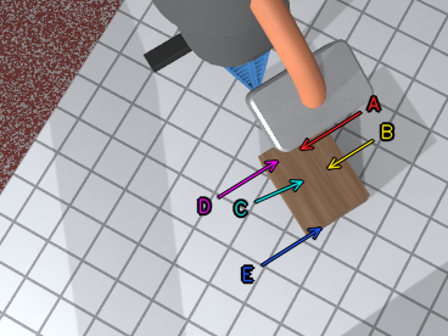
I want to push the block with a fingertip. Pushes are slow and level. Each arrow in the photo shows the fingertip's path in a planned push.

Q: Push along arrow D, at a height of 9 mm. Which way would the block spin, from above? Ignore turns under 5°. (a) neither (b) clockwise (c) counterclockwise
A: b
